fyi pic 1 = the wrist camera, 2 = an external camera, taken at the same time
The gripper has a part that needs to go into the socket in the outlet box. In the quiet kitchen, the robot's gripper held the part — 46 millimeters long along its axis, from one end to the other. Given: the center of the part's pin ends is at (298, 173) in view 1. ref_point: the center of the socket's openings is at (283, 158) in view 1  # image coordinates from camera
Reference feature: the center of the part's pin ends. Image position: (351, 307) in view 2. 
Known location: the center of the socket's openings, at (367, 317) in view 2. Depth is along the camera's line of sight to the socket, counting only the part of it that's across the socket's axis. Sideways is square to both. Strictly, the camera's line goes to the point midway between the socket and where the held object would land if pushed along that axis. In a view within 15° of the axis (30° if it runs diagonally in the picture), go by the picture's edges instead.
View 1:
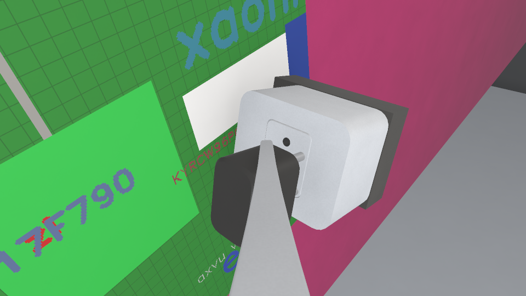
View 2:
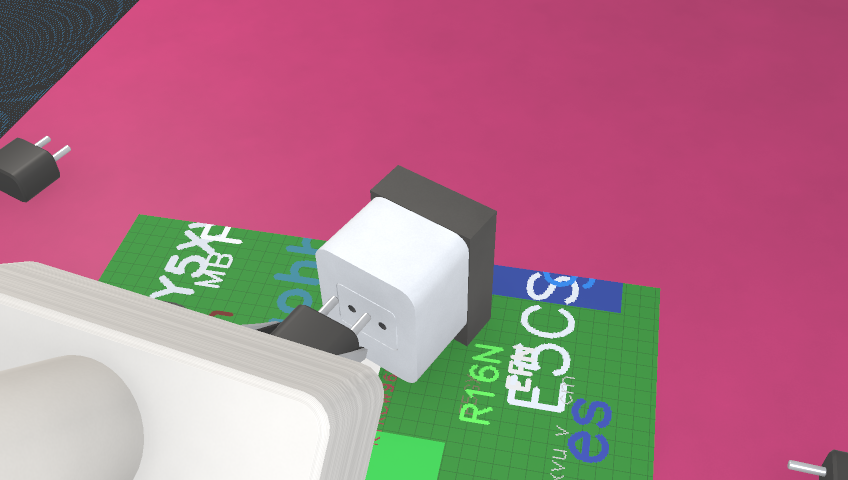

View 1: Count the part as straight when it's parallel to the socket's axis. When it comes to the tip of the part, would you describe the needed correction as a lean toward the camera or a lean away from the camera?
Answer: Away
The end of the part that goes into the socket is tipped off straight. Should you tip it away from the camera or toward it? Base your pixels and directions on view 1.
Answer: away
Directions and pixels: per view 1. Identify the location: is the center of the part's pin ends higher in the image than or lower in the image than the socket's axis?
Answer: lower
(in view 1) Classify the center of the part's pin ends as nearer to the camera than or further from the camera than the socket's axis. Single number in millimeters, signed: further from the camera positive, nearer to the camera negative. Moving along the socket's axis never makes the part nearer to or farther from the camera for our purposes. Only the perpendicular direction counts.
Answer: -13.1
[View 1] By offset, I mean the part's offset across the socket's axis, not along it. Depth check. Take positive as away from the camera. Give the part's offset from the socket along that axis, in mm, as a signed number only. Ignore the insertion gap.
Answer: -13.1
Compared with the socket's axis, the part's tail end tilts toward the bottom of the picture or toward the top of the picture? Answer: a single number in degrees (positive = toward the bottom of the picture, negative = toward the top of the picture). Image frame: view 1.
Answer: 1
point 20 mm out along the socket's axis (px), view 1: (258, 167)
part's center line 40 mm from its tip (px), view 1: (240, 199)
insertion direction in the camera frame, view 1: [0.64, -0.19, 0.74]
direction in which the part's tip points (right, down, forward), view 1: [0.67, -0.21, 0.71]
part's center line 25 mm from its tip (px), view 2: (319, 343)
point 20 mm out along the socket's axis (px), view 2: (341, 343)
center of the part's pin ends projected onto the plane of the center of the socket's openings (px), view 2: (363, 294)
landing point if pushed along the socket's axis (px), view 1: (308, 169)
